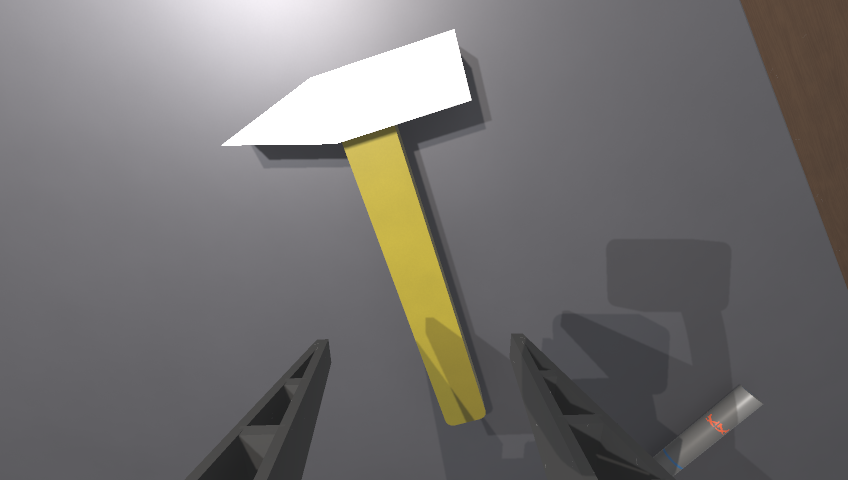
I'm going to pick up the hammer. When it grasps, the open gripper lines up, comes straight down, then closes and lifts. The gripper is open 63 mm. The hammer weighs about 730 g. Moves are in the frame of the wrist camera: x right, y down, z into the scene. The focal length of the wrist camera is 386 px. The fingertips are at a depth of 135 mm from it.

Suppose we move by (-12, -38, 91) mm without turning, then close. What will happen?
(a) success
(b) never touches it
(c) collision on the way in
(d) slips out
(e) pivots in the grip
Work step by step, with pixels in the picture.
Open fingertips: (346, 241) and (454, 238)
Their height above the table: 6 mm
Way in: clear.
The fingers overlap it by 17 mm from their tips.
Width at the pads: 30 mm
Once gripped, the pads press on it about 10° from head-on.
Weight: about 730 g
Center of mass: (373, 120), 69 mm horizontally from the middle of where it's gripped
That's more twist than the pads can resist.
Answer: e

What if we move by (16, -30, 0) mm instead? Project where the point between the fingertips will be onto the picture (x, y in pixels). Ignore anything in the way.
(465, 262)

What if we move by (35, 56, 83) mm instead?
(483, 406)

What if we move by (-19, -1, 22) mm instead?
(373, 330)

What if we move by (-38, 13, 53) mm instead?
(342, 344)

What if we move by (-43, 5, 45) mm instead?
(329, 331)

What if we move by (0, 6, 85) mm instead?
(421, 317)
